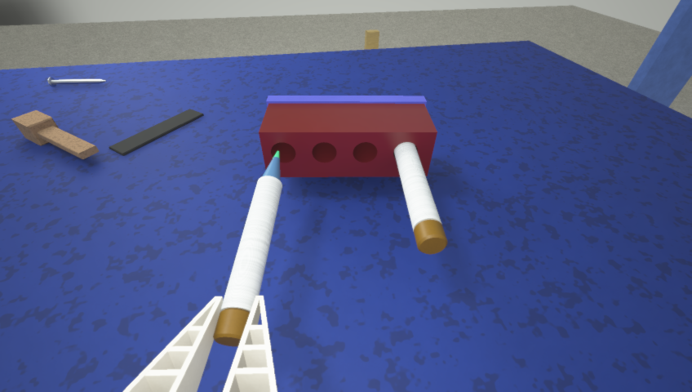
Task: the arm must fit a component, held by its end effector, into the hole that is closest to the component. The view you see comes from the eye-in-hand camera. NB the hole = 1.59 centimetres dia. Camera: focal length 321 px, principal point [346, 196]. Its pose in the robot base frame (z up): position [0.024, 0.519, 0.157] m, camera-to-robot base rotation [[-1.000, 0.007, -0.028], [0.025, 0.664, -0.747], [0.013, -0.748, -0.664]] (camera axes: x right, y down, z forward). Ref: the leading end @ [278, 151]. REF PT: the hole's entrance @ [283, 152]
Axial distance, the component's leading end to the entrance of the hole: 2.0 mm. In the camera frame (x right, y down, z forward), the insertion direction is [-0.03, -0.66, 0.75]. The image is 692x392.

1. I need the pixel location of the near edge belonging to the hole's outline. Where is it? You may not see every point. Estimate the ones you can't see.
[285, 142]
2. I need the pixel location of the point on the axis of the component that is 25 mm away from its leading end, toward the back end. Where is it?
[271, 180]
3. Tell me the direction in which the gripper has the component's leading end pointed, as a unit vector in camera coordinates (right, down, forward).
[0.03, -0.75, 0.66]
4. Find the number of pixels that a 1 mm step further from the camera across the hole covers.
1.3
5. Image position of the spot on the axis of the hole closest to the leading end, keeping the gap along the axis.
[282, 154]
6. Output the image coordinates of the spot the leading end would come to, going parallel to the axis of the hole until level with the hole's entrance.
[278, 149]
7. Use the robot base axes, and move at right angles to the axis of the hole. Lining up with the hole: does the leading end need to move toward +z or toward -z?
-z
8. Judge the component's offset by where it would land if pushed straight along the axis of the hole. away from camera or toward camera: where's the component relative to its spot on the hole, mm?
toward camera, 1 mm
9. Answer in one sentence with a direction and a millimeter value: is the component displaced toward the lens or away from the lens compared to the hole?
It is displaced 1 mm toward the lens.
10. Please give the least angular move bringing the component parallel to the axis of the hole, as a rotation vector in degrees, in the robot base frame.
[7, 0, 3]
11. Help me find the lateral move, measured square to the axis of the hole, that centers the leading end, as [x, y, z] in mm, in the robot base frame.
[-2.8, 0.0, -2.3]
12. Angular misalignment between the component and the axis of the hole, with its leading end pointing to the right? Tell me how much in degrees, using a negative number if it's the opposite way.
0.6
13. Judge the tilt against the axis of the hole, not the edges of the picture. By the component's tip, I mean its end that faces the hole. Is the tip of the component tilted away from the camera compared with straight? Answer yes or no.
no
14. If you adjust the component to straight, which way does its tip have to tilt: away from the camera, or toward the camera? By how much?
Away from the camera, 7.8 degrees
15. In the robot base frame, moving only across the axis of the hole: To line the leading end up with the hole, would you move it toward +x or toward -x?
-x
